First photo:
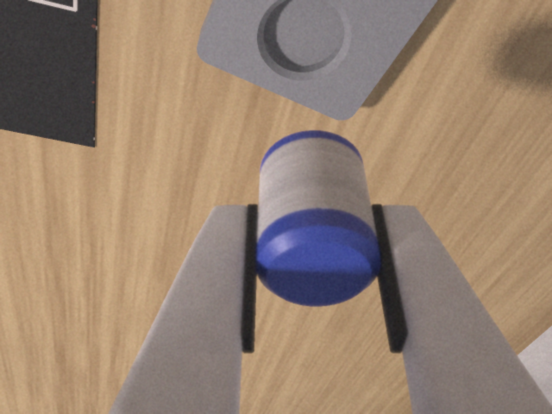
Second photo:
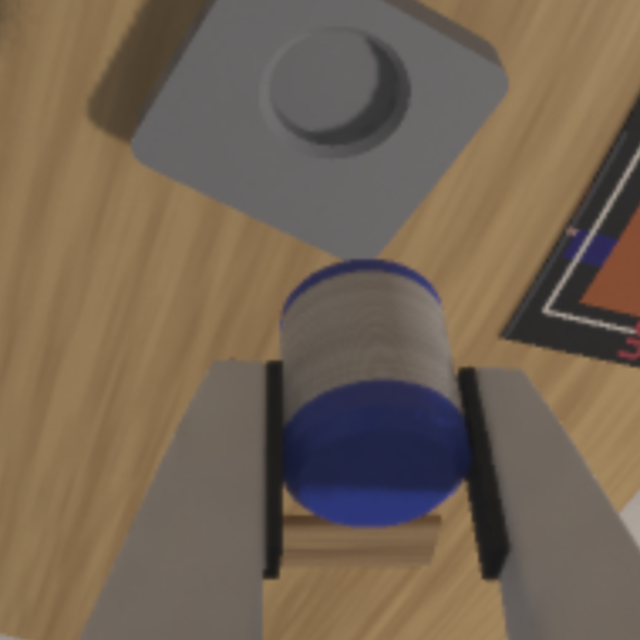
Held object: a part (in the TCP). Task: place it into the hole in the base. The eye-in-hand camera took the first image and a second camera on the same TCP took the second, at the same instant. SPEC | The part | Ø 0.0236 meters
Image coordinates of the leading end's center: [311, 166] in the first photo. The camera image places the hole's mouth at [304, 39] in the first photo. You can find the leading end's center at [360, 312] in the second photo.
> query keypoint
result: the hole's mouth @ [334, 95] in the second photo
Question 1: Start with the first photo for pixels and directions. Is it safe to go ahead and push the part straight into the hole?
Yes. It's lined up and straight, so slide it straight in.
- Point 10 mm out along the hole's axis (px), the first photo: [305, 54]
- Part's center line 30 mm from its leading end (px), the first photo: [318, 268]
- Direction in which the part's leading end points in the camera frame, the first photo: [0.01, -0.70, 0.71]
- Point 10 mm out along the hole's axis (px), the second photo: [337, 120]
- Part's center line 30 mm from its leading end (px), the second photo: [376, 469]
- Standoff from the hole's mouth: 64.2 mm
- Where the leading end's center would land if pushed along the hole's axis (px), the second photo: [338, 97]
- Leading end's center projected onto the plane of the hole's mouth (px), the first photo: [301, 37]
